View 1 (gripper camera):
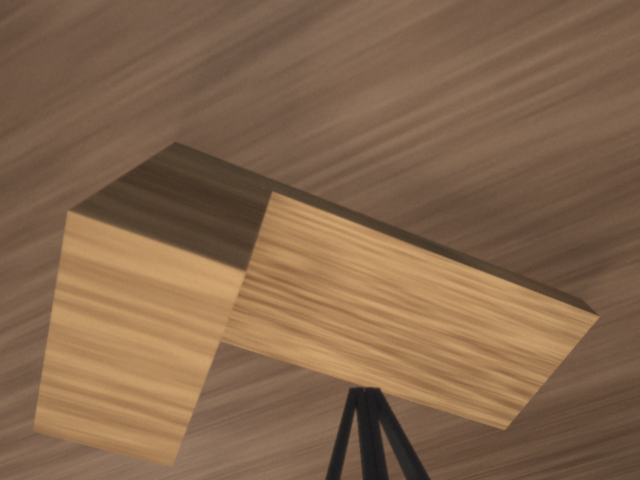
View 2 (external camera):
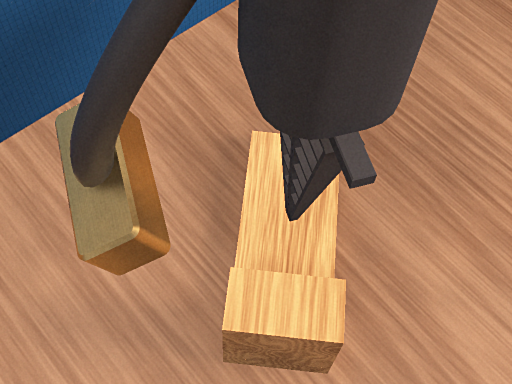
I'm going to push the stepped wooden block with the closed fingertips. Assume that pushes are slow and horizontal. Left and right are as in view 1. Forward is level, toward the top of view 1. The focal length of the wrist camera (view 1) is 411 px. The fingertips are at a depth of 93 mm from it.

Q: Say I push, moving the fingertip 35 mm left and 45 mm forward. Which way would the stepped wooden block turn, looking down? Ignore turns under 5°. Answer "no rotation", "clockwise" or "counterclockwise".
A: counterclockwise

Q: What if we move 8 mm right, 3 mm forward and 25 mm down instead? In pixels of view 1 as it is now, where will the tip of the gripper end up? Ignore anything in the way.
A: (384, 319)

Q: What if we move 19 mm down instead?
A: (357, 340)
